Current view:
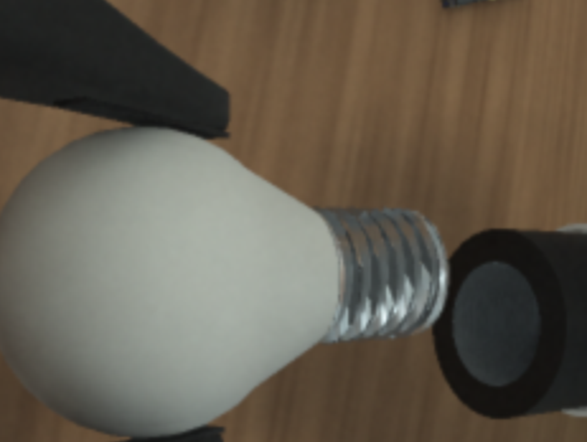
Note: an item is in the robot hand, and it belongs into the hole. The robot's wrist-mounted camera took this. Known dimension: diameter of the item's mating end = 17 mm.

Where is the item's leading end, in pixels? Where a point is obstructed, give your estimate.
[408, 272]
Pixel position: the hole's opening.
[494, 324]
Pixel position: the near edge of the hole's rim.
[539, 324]
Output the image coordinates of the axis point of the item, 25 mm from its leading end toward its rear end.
[239, 278]
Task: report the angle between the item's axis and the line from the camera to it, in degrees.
50
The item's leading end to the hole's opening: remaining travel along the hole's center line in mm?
16 mm
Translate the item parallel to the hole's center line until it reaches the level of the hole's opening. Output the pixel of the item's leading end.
[498, 273]
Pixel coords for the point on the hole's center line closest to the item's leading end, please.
[404, 327]
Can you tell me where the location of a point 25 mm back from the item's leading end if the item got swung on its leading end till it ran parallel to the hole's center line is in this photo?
[239, 270]
